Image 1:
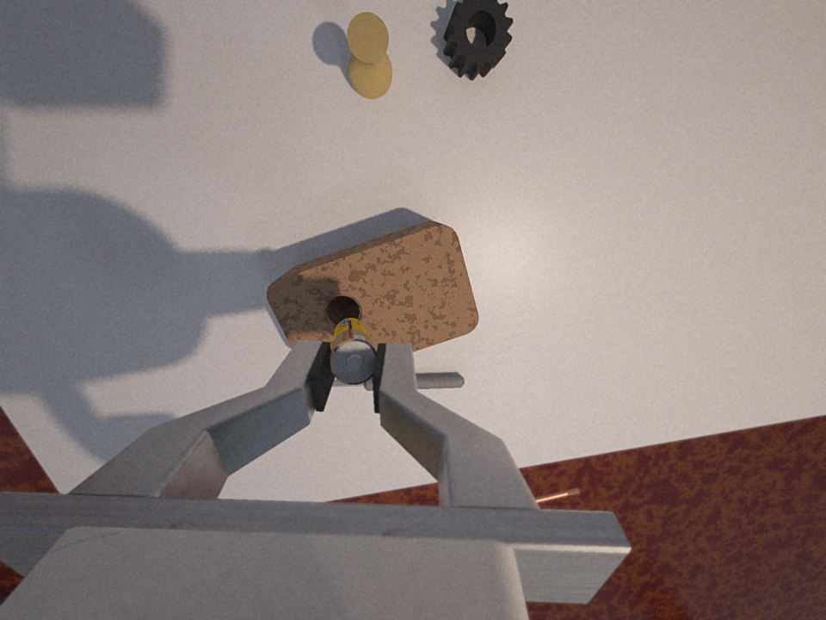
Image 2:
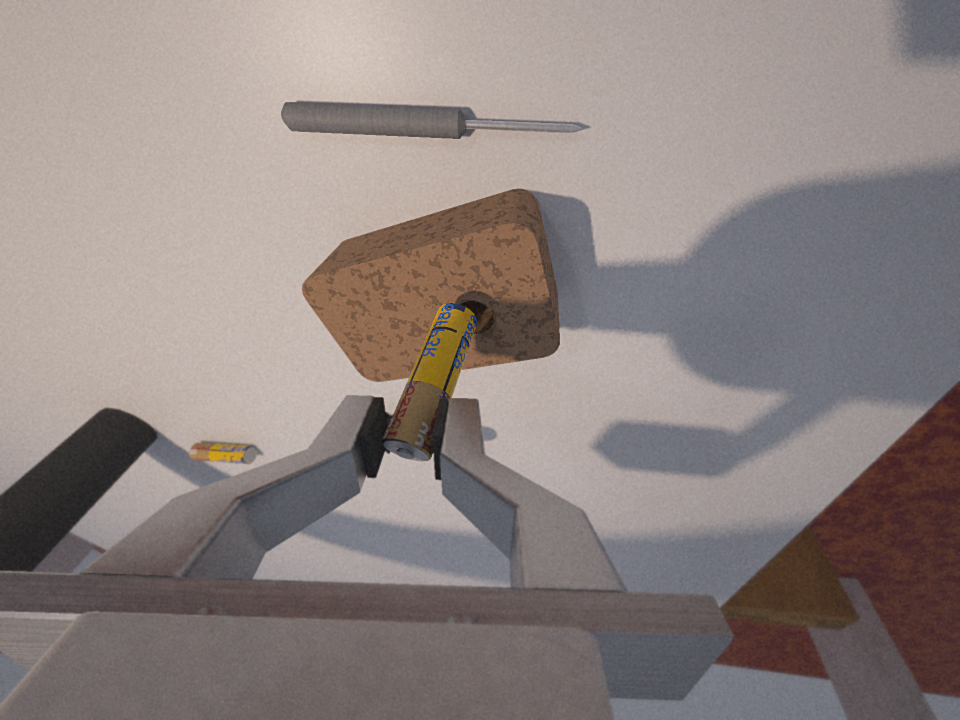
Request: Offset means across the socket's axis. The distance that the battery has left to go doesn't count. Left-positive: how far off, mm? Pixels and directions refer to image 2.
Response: 5.6 mm
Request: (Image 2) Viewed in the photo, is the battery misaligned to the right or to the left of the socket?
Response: Left
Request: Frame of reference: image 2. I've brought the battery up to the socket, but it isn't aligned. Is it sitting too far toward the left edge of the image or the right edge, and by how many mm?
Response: The left edge, 5.6 mm
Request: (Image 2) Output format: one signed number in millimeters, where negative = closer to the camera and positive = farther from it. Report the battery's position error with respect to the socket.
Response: -6.0
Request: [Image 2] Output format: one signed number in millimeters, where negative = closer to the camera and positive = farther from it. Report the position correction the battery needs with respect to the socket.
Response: 6.0
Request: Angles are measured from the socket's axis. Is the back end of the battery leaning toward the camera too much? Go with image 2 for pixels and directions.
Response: No
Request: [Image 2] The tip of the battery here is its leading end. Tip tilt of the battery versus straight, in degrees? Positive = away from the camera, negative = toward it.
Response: -14.1°
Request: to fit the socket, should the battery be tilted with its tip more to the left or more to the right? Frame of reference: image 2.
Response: left
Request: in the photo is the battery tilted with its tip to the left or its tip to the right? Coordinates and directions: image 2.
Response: right
